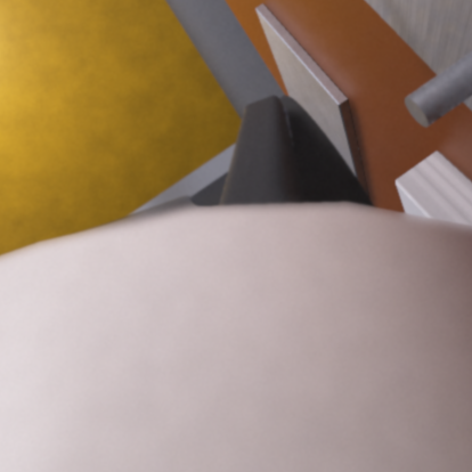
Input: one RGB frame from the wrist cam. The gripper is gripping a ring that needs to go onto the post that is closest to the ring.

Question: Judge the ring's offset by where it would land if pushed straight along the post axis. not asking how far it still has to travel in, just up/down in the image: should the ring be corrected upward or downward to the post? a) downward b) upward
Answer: a
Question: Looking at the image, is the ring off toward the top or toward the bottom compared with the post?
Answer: It's off toward the top of the image.
